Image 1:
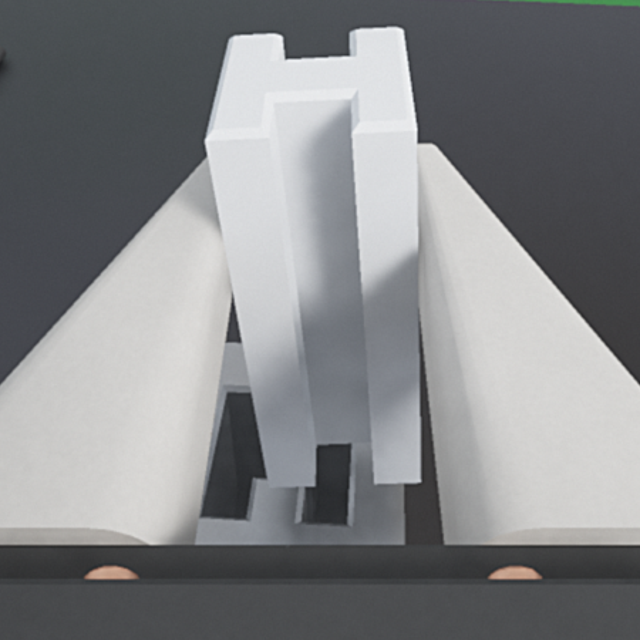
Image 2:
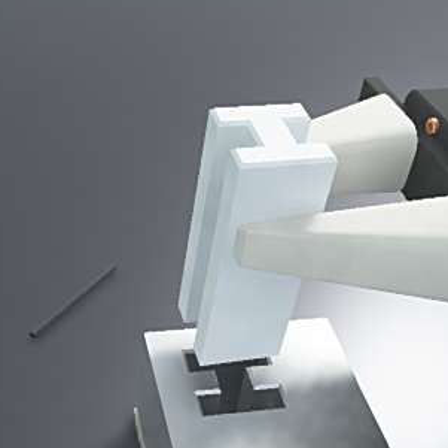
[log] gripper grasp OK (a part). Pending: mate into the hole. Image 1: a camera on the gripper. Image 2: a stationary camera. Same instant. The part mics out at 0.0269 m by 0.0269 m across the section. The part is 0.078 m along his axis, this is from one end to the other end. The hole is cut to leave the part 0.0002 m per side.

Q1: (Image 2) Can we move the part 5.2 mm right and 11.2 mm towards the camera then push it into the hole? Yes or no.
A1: No. Tilt the part's rear end 3° away from the camera, pivoting on its bottom. Turn it 3° clockwise, as seen from its rear end. Then make that move, and push it straight in.
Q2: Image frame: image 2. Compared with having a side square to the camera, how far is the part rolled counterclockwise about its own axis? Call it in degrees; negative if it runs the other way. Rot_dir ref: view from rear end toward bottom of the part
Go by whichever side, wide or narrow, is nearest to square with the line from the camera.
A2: 27
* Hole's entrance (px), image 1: (282, 450)
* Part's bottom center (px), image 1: (344, 421)
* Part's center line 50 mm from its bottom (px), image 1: (326, 226)
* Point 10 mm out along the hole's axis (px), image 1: (280, 418)
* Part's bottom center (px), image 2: (227, 331)
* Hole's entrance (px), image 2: (234, 377)
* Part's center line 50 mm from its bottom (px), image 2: (253, 215)
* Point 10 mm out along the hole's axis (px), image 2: (238, 356)
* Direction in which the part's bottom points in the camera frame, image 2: [-0.09, 0.71, 0.70]
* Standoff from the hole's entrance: 9.1 mm
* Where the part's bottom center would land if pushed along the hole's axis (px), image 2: (223, 351)
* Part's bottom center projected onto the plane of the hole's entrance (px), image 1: (344, 450)
